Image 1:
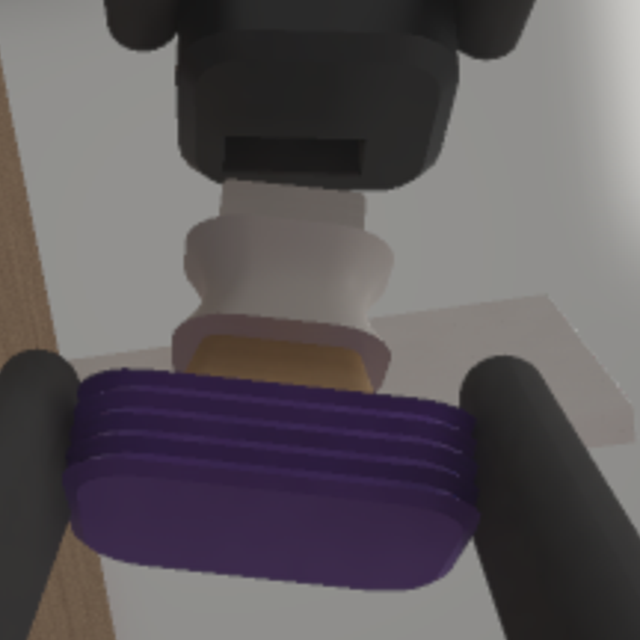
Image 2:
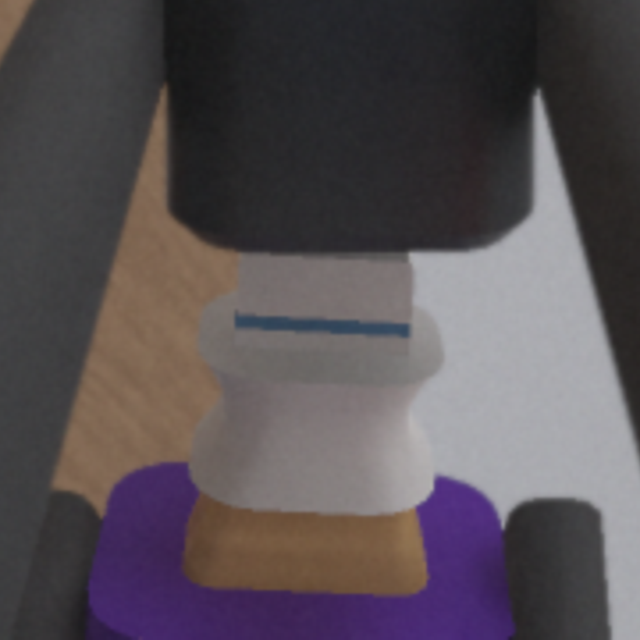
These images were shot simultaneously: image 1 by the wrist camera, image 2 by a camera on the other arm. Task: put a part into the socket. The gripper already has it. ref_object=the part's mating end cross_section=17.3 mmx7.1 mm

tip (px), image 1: (292, 201)
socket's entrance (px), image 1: (292, 156)
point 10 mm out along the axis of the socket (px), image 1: (292, 223)
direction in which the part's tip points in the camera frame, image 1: [0.10, -0.84, 0.53]
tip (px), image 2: (327, 244)
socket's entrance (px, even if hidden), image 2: (327, 178)
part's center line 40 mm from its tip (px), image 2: (300, 621)
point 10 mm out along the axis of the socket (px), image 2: (327, 275)
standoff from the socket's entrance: 6.8 mm
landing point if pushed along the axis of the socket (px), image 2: (327, 178)
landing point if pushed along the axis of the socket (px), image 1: (292, 156)

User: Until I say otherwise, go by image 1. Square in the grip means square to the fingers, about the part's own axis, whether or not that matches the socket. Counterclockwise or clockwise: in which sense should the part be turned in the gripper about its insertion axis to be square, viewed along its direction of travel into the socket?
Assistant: Counterclockwise

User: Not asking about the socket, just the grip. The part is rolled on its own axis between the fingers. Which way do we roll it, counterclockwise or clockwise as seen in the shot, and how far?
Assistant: Counterclockwise, 3.9°

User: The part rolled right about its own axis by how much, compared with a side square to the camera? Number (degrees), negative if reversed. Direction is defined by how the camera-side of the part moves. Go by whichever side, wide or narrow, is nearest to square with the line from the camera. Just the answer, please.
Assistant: 2.3

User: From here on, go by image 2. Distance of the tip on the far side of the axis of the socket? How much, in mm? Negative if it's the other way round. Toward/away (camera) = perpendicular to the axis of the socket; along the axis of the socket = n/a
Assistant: 0.0
